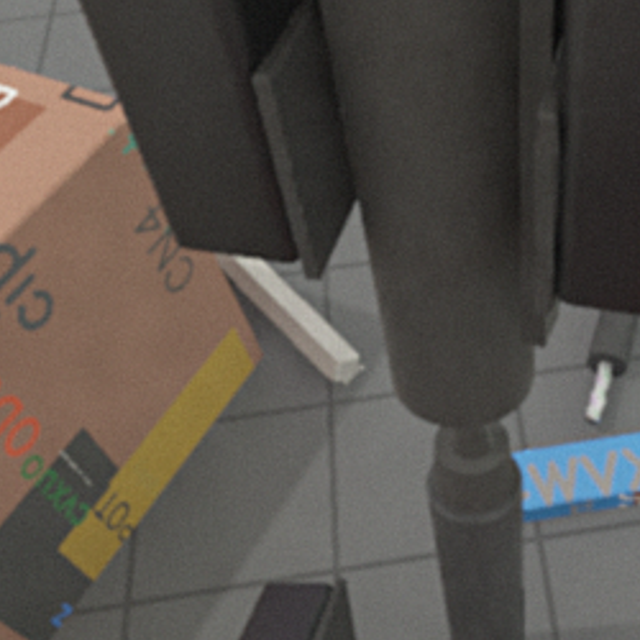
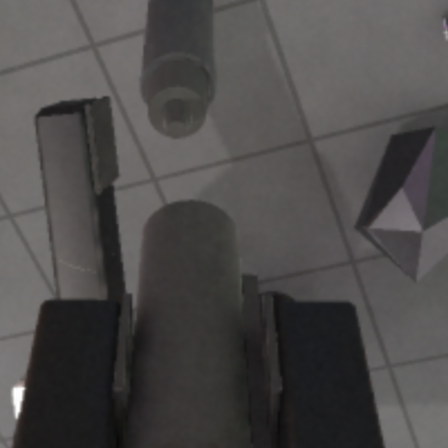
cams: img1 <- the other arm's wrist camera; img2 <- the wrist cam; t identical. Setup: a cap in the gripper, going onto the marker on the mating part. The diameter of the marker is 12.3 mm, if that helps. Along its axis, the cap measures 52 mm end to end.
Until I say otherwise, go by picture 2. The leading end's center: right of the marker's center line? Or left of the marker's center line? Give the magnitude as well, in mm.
right, 2.8 mm
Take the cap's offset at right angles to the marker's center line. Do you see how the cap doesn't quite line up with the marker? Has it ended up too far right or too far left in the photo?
It's ended up too far right.
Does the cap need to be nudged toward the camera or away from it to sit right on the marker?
Toward it
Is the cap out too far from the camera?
Yes
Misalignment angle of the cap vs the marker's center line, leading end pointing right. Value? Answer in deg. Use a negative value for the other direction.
0
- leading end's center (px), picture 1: [463, 372]
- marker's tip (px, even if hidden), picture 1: [469, 415]
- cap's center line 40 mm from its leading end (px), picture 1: [436, 54]
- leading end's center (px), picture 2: [190, 239]
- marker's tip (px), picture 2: [176, 130]
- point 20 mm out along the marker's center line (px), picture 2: [174, 190]
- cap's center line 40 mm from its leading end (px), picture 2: [188, 413]
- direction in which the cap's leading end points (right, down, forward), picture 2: [0.03, -0.51, 0.86]
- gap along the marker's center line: 20.8 mm
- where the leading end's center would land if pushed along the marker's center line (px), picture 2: [190, 173]
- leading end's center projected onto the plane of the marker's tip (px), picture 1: [472, 472]
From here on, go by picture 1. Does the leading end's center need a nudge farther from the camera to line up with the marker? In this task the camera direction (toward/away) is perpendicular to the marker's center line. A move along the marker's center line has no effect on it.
yes
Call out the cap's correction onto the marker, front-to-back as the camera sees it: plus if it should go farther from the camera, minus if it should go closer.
+9.6 mm
